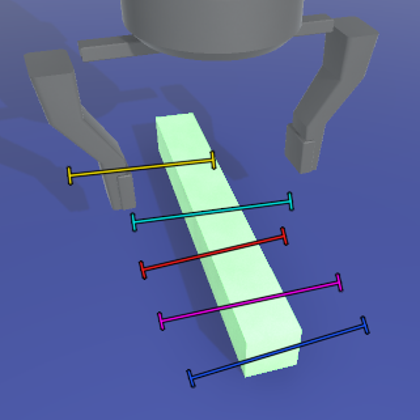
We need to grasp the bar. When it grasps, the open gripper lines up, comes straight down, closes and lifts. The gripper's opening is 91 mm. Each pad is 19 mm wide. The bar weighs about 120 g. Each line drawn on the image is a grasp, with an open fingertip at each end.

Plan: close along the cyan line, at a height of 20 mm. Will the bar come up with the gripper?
Yes
